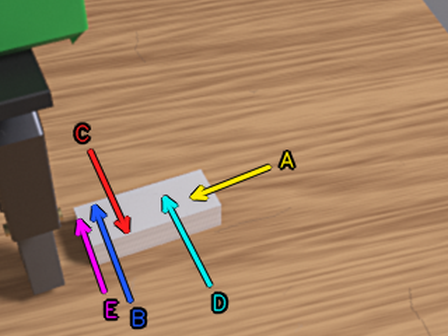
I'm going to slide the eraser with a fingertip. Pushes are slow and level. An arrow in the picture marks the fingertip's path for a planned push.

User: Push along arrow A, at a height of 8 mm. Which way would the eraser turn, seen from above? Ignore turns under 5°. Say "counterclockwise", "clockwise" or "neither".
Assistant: neither
